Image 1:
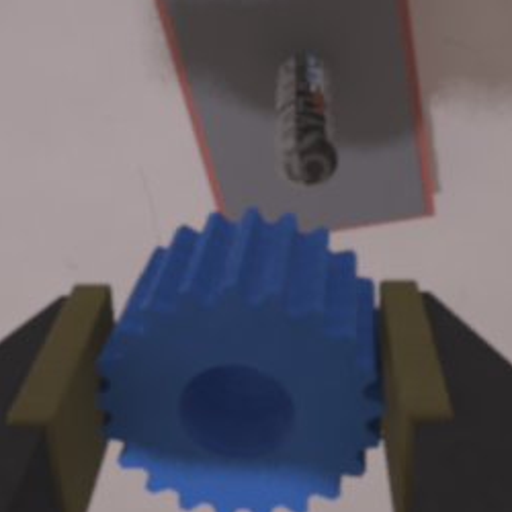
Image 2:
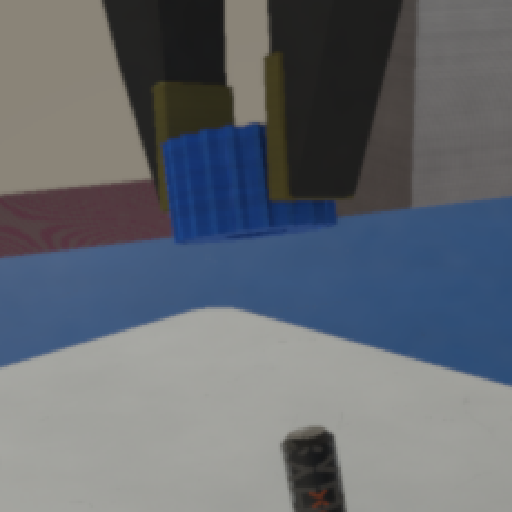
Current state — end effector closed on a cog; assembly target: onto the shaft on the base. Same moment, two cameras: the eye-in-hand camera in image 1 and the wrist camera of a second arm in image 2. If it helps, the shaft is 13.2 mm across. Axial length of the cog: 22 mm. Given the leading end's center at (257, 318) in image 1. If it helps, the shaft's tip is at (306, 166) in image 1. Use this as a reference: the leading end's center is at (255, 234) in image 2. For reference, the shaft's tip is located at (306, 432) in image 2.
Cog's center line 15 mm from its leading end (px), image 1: (243, 380)
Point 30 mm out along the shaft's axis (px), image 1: (307, 258)
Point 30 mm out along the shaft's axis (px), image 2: (283, 307)
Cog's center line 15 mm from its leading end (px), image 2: (248, 166)
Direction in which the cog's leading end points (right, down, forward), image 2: [0.11, 0.97, 0.20]
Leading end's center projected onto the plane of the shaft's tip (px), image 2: (290, 426)
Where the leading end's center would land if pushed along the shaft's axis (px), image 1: (266, 159)

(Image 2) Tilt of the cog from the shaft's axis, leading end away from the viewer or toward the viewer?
Toward

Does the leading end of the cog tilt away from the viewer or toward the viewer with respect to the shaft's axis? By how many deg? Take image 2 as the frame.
9° toward

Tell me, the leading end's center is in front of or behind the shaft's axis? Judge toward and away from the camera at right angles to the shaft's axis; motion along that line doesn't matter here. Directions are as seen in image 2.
Behind

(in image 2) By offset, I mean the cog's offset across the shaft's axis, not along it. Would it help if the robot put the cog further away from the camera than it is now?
No

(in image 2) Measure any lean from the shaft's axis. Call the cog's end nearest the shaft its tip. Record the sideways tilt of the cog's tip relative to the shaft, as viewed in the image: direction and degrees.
Left, 4°
